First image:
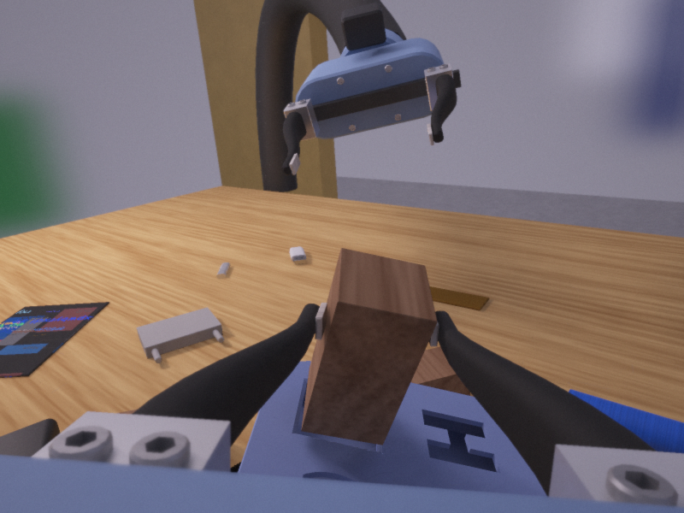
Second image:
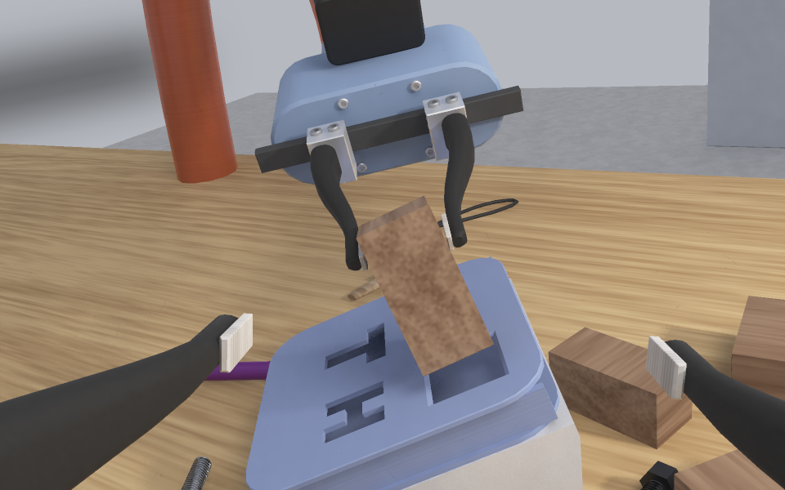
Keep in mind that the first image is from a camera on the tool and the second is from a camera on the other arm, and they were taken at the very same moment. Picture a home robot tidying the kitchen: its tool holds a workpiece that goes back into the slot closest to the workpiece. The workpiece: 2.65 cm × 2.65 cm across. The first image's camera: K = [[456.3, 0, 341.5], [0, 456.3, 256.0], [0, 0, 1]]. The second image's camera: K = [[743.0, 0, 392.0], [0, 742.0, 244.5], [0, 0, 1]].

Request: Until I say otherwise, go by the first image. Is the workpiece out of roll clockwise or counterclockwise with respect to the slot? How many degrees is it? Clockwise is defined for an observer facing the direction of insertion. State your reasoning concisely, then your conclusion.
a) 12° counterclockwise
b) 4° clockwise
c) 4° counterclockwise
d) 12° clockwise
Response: Across its tip, its midline runs from (305, 398) to (380, 411)
Matched to the slot, that would run from (305, 396) to (381, 413)
So it's rolled about 4° counterclockwise
So: c
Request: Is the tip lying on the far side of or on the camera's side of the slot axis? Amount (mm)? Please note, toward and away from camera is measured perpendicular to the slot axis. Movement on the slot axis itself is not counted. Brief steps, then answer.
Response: The first image: tip at (343, 404), slot at (339, 412)
The second image: tip at (455, 348), slot at (462, 366)
Let g be the gap along the axis, d the offset away from the first image's camera, and s the offset to the right in the first image
s ≈ 0.4 mm
In the first image it looks 2.7 mm out along the axis: 0.78 g + 0.62 d = 2.7
In the second image it looks 6.9 mm out along the axis: 0.85 g - 0.51 d + 0.13 s = 6.9
Solving: g = 6.1 mm, d = -3.3 mm
So: Camera's side, 3.3 mm
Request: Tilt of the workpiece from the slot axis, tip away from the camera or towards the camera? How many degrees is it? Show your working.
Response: If it were straight, the workpiece would be seen about 52° from end-on
It's seen about 41° from end-on
Its tail end leans 52 - 41 = 11° towards the camera, so its tip points away from the camera
So: Away, 11°
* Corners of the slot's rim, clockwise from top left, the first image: (307, 381), (376, 396), (378, 449), (296, 431)
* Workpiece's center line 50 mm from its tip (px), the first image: (382, 290)
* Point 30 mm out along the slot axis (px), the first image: (360, 340)
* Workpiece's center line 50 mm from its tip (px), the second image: (395, 224)
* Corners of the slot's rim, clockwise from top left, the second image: (425, 361), (492, 333), (504, 372), (431, 402)
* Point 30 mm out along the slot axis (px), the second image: (429, 298)
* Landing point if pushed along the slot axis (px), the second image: (461, 361)
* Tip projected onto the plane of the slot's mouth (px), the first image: (339, 418)
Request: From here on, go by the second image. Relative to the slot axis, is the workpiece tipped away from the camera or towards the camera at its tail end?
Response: Away
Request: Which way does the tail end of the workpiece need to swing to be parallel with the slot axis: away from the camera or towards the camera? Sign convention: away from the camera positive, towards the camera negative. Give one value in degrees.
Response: -12
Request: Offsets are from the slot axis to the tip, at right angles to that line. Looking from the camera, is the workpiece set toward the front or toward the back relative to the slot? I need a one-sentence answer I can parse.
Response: It is set toward the back.
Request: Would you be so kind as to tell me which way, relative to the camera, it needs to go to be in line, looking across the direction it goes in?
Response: Toward the camera
